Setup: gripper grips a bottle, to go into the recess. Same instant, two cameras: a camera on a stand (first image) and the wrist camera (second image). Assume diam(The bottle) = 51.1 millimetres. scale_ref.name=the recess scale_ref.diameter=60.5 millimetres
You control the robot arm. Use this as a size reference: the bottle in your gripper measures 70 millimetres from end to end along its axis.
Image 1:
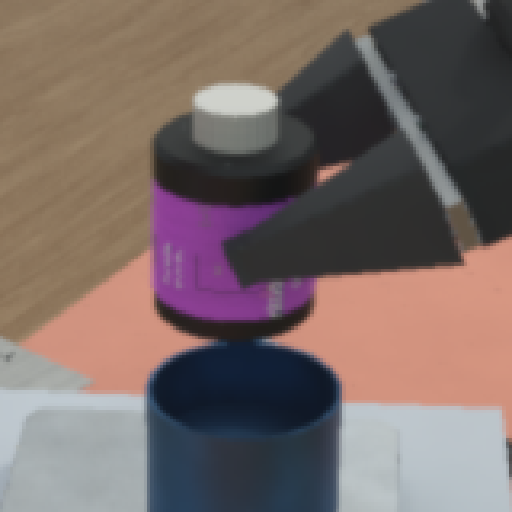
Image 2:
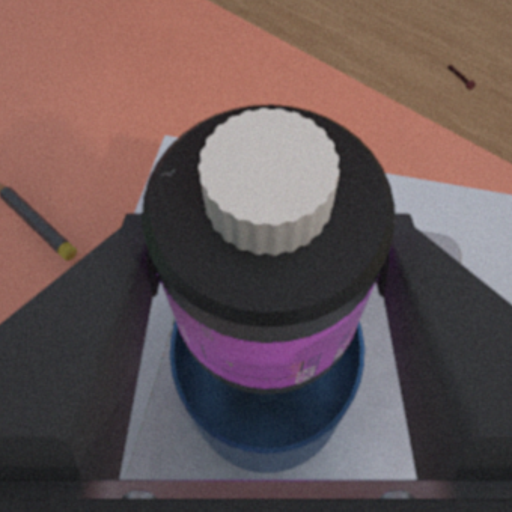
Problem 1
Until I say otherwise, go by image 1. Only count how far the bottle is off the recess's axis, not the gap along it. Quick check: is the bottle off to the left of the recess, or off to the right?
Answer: It's off to the left.
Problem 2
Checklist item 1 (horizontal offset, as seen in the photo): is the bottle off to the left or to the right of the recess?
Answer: Left
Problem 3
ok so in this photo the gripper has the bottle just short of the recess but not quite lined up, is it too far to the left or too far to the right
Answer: too far to the left
